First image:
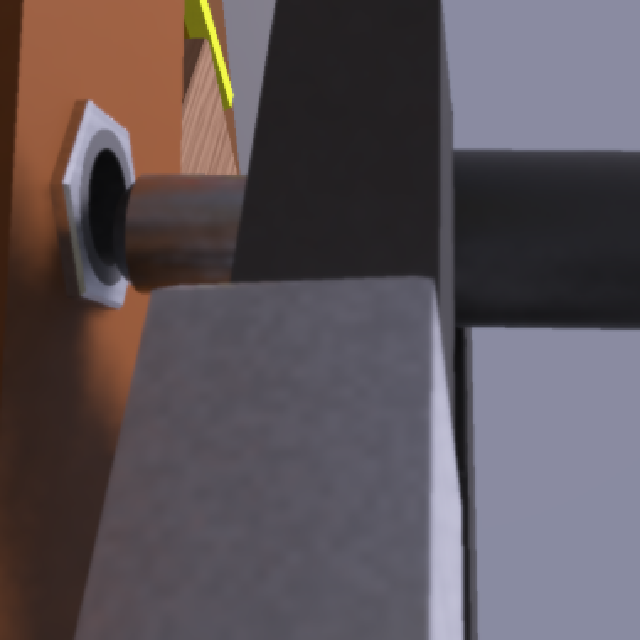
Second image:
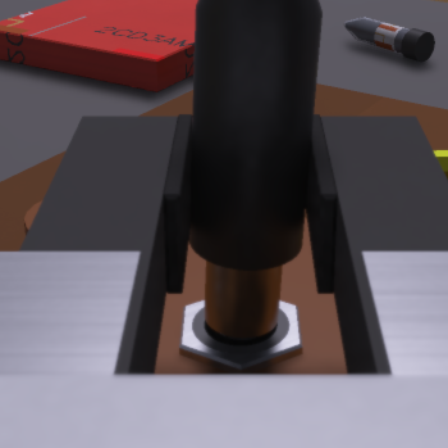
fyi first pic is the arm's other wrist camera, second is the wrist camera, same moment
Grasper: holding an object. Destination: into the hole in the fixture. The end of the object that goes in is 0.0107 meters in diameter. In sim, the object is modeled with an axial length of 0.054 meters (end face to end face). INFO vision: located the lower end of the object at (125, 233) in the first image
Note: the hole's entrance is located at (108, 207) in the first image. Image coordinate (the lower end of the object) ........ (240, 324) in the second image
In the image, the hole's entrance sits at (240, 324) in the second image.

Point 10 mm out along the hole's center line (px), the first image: (215, 202)
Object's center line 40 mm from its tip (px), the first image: (574, 239)
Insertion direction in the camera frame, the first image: [-1.00, 0.05, 0.08]
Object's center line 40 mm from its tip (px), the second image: (256, 60)
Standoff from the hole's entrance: 2.3 mm
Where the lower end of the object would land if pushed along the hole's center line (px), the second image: (240, 337)
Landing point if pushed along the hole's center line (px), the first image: (101, 234)

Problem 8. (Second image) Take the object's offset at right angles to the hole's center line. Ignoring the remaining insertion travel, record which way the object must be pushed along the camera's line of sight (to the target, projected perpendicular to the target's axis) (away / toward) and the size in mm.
Away, 3.3 mm

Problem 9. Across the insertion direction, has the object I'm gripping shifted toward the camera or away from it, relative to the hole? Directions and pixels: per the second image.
It has shifted toward the camera.

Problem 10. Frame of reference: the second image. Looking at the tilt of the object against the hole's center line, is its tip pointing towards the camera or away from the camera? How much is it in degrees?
Away, 2°

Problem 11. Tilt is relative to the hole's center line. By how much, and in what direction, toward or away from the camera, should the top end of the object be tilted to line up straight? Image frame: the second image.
2° away from the camera

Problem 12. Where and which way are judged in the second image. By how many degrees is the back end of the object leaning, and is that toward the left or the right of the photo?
3°, toward the right.

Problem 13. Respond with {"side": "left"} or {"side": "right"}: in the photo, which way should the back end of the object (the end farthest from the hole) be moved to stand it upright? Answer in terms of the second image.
{"side": "left"}
